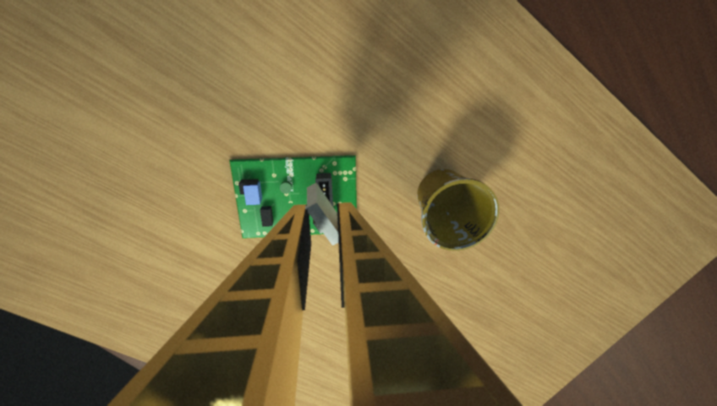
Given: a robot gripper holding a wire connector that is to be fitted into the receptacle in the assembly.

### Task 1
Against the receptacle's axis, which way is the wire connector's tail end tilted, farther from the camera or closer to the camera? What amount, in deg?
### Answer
7° farther
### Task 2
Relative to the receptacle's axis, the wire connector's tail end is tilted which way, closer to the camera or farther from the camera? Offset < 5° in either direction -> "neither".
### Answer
Farther
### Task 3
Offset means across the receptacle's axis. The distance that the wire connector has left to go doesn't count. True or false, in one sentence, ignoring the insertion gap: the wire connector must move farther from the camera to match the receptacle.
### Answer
True, it must move farther from the camera.
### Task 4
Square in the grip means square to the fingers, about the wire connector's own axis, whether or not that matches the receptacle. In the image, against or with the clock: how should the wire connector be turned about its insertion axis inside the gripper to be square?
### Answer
with the clock
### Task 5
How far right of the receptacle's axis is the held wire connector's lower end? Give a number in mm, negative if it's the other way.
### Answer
-0.7
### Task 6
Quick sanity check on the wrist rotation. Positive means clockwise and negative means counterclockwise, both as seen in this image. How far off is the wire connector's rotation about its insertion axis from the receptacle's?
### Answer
-28°
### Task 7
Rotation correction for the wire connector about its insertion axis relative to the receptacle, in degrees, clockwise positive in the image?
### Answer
+28
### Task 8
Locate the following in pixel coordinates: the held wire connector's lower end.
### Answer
[323, 201]
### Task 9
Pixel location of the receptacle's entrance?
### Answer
[324, 200]
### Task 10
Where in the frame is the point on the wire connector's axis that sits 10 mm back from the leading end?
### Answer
[324, 213]
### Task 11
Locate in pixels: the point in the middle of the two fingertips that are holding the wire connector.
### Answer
[323, 224]
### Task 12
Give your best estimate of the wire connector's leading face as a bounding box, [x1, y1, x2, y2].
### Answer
[307, 182, 338, 219]
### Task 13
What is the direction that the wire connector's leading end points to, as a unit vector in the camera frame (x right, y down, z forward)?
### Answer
[-0.14, -0.49, 0.86]
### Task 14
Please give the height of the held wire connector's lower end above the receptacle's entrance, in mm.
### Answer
15.9
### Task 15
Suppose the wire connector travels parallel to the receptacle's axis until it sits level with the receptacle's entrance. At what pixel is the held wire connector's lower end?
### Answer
[323, 188]
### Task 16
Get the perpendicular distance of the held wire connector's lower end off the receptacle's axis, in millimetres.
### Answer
6.1
